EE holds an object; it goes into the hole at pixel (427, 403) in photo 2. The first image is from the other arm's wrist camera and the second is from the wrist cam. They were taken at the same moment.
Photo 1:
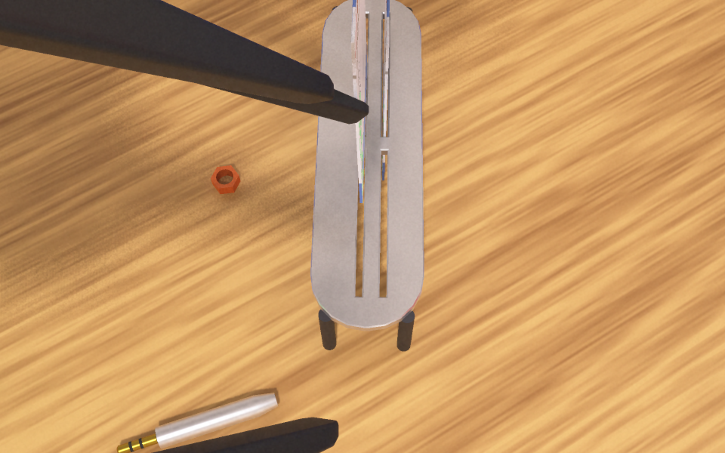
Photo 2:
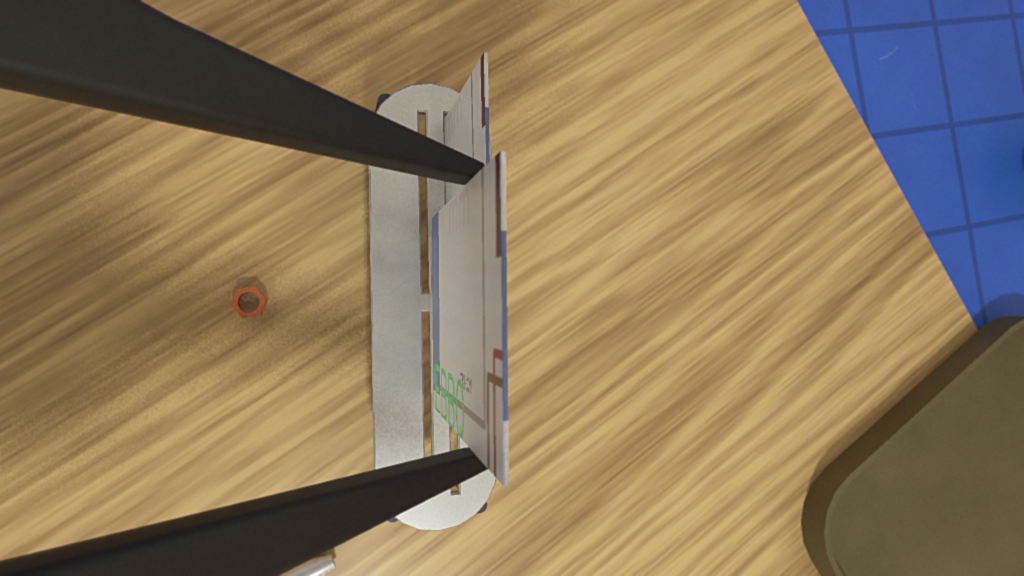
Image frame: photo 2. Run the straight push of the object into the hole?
No. Shift the object 2.8 cm down in the image. Then push it straight in.
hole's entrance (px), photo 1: (360, 219)
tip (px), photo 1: (363, 132)
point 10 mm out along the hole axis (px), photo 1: (360, 206)
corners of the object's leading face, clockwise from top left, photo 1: (364, 70), (367, 70), (362, 199), (360, 199)
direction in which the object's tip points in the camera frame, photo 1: [0.02, 0.42, 0.91]
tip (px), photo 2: (434, 312)
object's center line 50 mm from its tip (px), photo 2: (465, 314)
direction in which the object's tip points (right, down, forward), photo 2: [-0.24, 0.02, 0.97]
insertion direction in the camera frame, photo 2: [-0.26, 0.03, 0.97]
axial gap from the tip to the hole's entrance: 1.2 cm
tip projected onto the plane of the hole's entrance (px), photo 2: (428, 312)
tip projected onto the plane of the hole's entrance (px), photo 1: (363, 150)
